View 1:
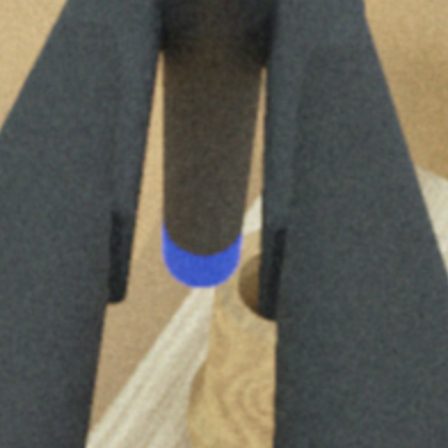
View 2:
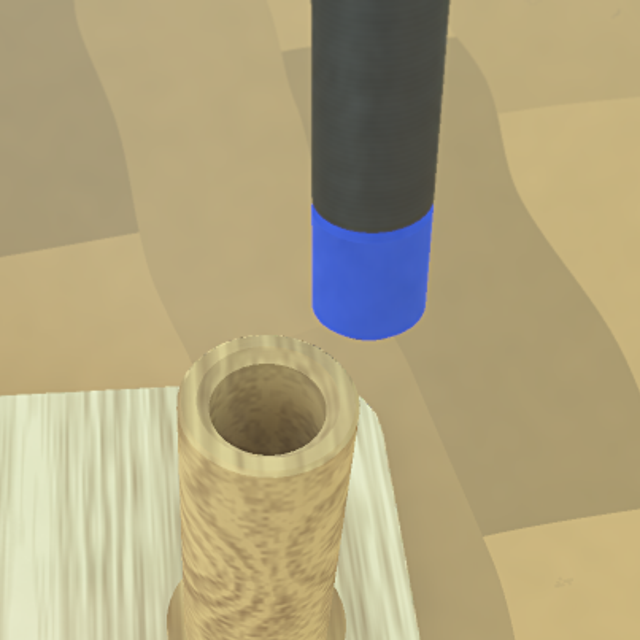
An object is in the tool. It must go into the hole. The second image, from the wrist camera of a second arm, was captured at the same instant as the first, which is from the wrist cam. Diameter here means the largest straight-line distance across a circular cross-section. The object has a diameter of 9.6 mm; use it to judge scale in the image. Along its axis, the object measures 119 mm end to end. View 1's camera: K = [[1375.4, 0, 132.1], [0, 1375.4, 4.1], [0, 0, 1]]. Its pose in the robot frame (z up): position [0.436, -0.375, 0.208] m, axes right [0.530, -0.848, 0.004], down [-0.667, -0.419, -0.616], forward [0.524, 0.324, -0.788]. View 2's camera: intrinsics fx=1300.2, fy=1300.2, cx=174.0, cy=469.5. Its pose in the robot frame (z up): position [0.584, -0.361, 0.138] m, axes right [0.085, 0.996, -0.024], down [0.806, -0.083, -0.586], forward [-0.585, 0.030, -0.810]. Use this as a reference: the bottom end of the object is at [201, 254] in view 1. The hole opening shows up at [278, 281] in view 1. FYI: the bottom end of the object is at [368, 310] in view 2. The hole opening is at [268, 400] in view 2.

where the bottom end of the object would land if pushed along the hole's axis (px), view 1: [199, 274]
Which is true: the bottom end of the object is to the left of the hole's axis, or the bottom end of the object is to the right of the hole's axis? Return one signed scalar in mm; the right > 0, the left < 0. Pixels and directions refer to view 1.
-10.0
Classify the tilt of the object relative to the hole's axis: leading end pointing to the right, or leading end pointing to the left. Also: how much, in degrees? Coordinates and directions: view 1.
0 degrees
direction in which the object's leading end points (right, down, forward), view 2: [0.08, 0.67, 0.73]
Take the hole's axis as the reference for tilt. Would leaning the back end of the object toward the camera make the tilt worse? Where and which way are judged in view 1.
Yes
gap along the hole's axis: 5.5 mm
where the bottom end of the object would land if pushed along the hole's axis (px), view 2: [362, 353]
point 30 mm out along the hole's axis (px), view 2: [282, 123]
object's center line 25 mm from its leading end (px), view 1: [206, 172]
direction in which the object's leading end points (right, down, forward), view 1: [0.02, 0.51, 0.86]
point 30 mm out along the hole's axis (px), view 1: [302, 156]
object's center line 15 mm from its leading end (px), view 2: [373, 162]
